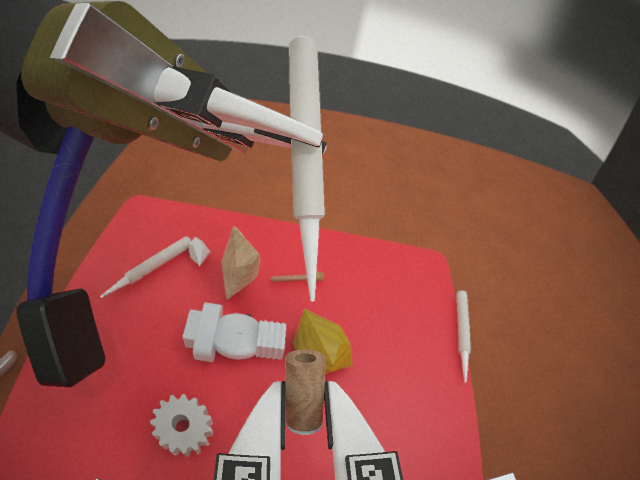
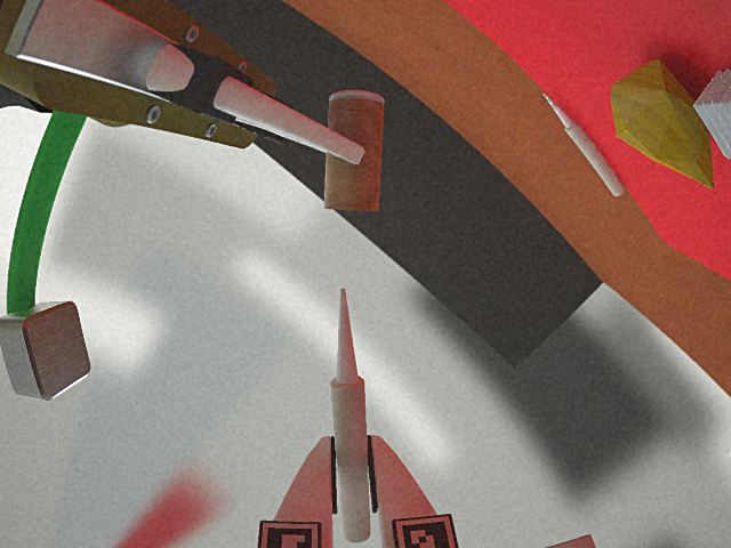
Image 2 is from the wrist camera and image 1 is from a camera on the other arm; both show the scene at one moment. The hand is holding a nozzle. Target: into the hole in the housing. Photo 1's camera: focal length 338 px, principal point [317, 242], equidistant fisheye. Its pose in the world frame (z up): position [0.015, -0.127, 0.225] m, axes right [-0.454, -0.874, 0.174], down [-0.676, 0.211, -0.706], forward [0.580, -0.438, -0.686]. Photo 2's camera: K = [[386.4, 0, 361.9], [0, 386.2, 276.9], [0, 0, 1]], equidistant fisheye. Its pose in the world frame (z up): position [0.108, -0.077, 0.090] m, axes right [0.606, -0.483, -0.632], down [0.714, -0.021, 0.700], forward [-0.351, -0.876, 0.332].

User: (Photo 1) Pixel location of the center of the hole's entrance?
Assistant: [305, 357]
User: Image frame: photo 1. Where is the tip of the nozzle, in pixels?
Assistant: [312, 300]
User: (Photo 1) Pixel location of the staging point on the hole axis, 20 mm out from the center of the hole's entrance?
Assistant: [306, 306]
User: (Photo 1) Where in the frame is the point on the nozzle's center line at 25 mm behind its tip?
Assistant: [309, 227]
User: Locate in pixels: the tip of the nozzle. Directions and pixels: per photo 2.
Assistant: [342, 288]
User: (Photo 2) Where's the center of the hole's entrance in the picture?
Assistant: [351, 209]
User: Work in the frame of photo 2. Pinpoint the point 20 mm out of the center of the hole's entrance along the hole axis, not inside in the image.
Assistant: [348, 281]
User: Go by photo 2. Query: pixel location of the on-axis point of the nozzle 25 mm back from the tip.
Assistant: [346, 370]
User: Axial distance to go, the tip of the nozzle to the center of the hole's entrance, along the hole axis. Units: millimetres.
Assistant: 22.6 mm
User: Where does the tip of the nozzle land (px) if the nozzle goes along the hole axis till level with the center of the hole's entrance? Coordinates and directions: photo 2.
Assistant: [346, 208]
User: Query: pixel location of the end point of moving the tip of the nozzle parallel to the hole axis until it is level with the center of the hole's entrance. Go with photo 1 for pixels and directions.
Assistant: [310, 360]
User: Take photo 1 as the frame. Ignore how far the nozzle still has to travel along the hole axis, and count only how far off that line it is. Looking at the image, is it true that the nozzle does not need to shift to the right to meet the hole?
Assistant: Yes
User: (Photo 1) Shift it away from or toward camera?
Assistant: Away
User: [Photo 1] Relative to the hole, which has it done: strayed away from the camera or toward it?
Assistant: toward
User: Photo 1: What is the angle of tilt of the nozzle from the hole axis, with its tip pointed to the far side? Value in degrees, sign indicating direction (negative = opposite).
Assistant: -5
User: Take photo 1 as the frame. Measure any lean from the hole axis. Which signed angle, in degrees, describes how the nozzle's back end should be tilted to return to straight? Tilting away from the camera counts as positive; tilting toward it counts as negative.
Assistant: -5°
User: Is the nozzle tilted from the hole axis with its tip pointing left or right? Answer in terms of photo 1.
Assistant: Right
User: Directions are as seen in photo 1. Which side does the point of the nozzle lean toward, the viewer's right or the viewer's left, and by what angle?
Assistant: The viewer's right, 4°
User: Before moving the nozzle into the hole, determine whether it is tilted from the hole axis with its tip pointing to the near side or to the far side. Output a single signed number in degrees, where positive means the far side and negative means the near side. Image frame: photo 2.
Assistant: 4
